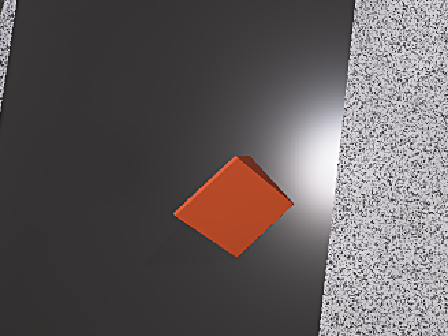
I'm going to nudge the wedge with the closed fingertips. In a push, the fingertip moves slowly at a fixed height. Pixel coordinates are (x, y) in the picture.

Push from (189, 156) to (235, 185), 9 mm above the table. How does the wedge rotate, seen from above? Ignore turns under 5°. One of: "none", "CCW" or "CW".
CW
